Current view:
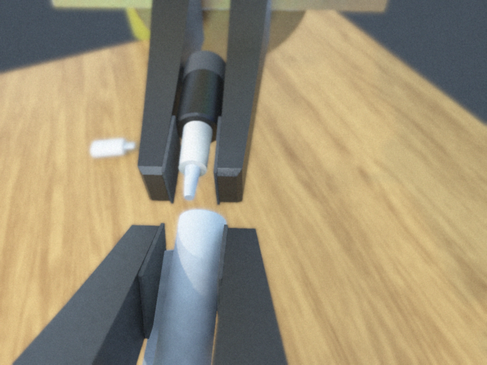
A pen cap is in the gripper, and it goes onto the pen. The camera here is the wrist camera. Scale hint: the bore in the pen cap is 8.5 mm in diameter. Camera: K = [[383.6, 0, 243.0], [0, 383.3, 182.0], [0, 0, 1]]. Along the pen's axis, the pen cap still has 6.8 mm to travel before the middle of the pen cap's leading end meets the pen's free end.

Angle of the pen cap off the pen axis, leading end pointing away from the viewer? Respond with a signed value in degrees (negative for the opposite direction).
-4

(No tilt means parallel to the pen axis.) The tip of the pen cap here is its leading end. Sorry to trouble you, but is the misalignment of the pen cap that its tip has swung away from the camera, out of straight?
No

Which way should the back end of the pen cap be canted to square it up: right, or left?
It should be canted right.

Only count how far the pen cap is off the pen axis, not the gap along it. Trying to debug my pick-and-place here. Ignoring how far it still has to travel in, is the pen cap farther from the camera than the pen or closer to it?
Closer

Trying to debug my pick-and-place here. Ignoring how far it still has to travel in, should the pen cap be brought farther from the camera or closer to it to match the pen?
Farther
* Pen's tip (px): [189, 197]
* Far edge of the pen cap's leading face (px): [201, 229]
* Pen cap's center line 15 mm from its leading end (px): [193, 286]
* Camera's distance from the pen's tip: 9.1 cm
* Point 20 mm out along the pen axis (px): [178, 279]
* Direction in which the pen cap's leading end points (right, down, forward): [0.07, -0.84, 0.54]
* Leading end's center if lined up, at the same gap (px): [185, 223]
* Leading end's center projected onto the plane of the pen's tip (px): [205, 194]
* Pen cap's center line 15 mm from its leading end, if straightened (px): [196, 285]
